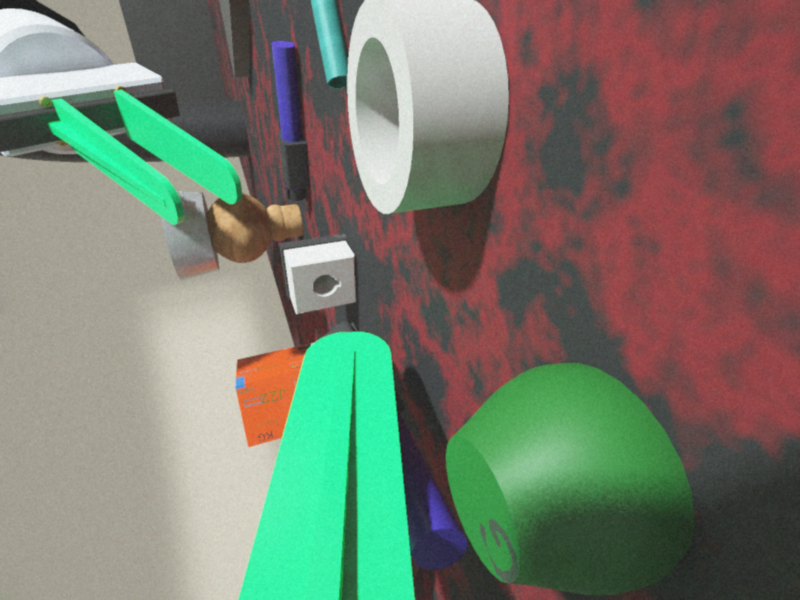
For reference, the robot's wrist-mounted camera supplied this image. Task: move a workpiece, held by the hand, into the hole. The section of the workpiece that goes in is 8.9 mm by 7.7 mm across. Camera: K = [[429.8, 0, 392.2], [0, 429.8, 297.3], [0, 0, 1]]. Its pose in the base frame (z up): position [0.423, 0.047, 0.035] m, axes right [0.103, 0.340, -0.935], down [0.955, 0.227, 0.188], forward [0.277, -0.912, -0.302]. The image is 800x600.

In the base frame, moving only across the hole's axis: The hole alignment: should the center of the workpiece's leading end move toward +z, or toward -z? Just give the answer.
-z
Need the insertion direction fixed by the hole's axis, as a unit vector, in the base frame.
[-0.33, -0.95, 0.00]
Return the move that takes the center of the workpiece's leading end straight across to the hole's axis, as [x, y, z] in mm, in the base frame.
[0.1, 0.0, -2.0]
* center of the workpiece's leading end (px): [340, 334]
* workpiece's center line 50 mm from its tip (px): [402, 467]
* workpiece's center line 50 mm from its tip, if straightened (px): [405, 481]
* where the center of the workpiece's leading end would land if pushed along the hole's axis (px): [319, 286]
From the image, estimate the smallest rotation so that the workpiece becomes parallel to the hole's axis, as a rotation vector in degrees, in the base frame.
[-1, 0, -5]
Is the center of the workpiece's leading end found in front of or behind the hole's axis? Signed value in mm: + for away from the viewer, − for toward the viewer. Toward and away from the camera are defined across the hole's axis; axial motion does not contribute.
-1
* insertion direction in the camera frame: [-0.36, -0.53, 0.77]
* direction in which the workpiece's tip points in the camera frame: [-0.34, -0.45, 0.82]
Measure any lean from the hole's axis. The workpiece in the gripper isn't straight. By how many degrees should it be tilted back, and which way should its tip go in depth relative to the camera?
5°, tip toward the camera
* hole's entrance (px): [325, 285]
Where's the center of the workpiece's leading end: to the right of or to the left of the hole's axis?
left
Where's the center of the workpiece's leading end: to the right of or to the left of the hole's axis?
left
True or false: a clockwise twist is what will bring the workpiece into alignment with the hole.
True
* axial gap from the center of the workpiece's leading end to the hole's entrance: 28 mm
